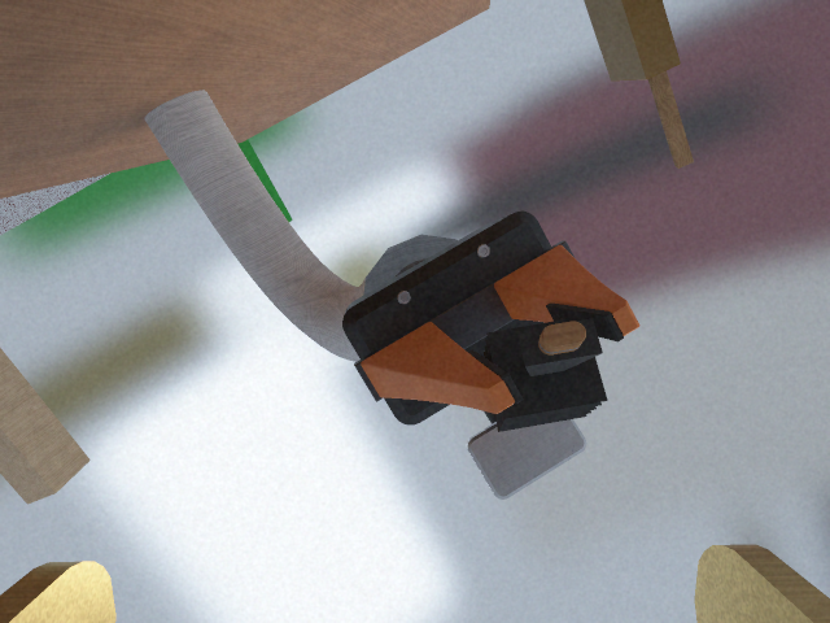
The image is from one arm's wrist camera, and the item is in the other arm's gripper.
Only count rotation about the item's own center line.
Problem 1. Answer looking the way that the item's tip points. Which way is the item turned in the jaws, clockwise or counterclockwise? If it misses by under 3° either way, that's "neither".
Counterclockwise
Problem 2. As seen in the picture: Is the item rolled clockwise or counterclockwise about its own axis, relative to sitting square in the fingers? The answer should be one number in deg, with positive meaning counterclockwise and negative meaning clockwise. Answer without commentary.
-20.6
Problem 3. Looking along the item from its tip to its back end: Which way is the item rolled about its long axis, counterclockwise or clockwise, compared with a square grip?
Clockwise
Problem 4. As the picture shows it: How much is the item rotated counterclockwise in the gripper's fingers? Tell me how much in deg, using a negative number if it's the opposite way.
-20.6
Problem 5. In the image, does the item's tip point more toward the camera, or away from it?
Toward
